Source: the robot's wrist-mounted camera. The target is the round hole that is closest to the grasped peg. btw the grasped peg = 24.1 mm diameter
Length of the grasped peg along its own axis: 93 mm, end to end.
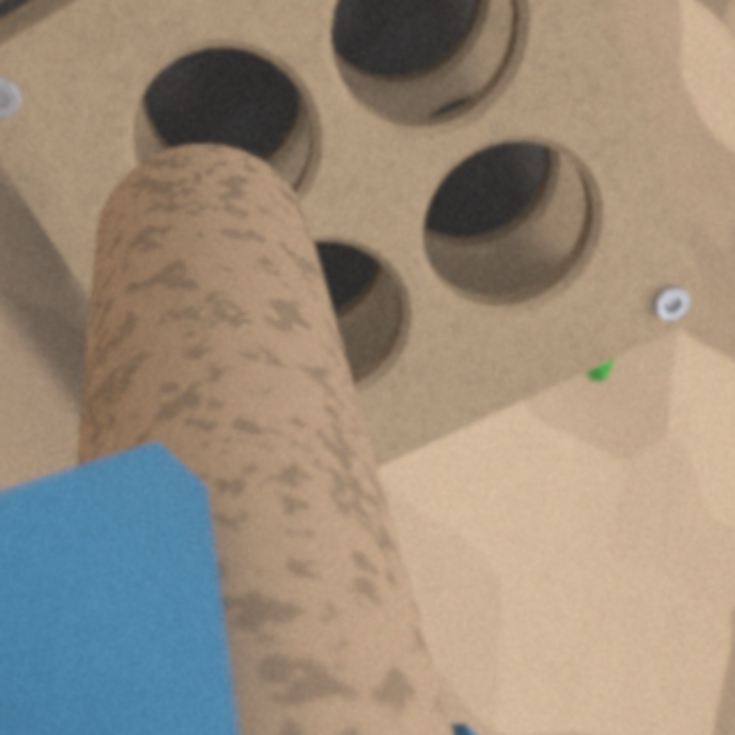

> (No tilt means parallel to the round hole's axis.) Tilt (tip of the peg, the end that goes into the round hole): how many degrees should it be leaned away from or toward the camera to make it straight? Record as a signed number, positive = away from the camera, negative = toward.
3°
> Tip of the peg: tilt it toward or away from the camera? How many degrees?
Away, 3°
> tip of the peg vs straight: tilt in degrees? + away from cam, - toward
-3°
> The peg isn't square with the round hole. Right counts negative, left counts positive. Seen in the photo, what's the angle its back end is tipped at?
-3°
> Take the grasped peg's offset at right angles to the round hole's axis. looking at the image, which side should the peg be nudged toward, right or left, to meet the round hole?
right
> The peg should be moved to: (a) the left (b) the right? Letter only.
b
